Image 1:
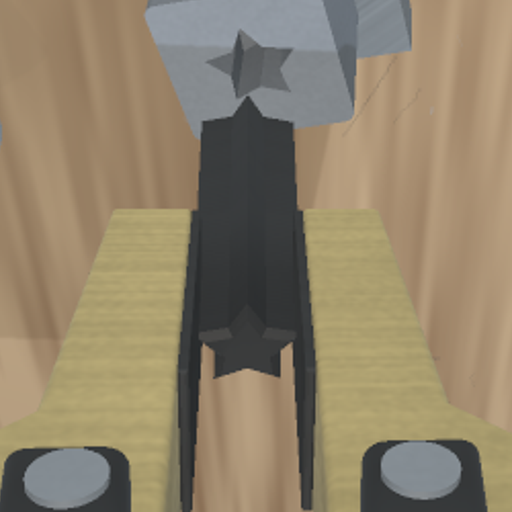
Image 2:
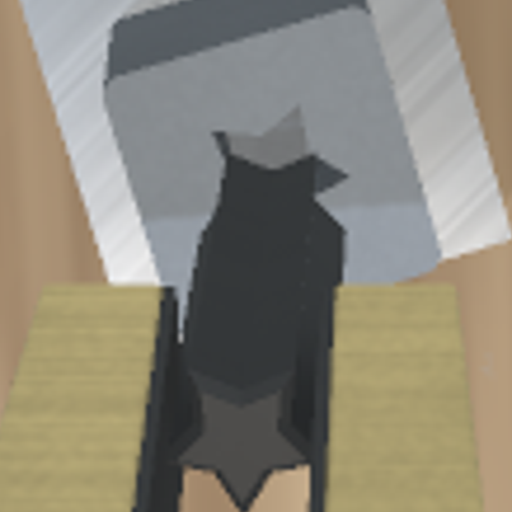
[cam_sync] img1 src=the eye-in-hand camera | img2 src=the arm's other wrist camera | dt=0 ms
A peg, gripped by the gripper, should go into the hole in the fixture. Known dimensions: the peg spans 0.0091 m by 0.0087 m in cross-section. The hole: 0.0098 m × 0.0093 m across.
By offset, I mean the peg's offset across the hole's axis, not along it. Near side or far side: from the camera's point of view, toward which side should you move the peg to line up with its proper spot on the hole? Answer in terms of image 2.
Far side
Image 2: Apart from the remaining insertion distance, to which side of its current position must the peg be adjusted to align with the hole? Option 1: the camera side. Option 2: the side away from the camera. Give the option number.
2
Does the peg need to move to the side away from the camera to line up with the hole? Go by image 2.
Yes
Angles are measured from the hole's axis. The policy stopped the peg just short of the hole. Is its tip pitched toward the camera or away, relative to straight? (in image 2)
Its tip is pitched toward the camera.
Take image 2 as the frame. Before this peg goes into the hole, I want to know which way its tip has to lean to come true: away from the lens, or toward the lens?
Away from the lens
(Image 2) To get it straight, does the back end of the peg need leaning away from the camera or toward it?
Toward the camera
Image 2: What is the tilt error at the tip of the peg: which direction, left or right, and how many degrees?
Right, 5.5°
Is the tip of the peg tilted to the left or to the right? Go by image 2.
The tip is tilted to the right.
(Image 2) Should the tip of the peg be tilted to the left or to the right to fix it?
The tip should be tilted to the left.
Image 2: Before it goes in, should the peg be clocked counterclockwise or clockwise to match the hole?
counterclockwise
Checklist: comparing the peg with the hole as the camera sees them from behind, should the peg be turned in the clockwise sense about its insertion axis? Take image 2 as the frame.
No
